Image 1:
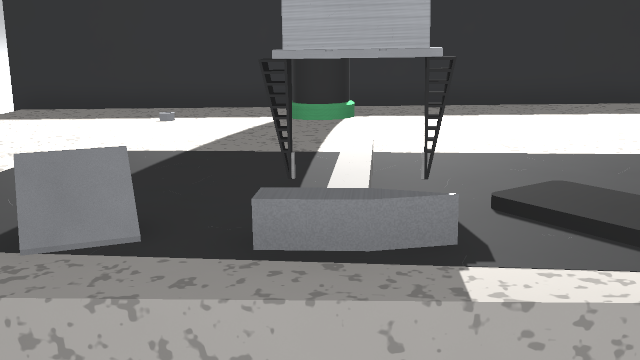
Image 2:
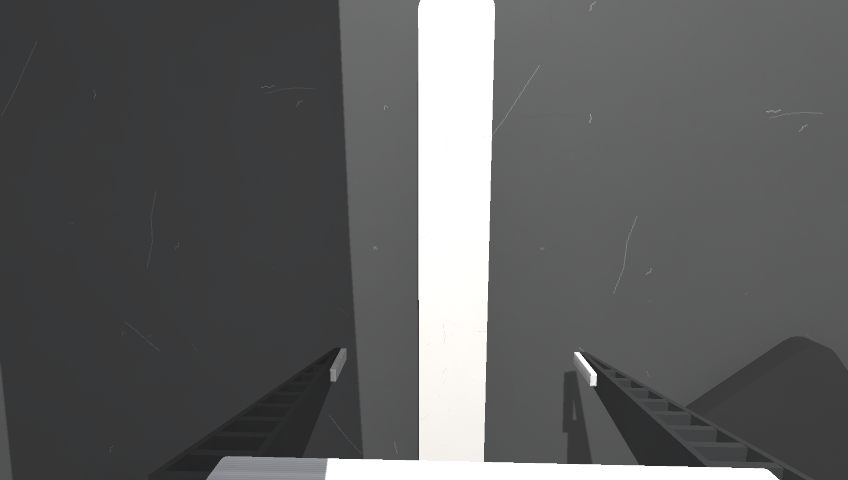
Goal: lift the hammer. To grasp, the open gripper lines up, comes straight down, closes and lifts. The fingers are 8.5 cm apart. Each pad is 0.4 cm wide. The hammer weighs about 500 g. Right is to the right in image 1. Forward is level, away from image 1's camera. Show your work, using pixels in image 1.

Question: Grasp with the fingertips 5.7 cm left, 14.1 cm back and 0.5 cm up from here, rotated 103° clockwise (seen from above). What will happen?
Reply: Open fingertips: (211, 259) and (285, 210)
Their height above the table: 1.5 cm
Way in: a finger hits the hammer at (281, 189).
Answer: A finger hits the hammer on the way in.
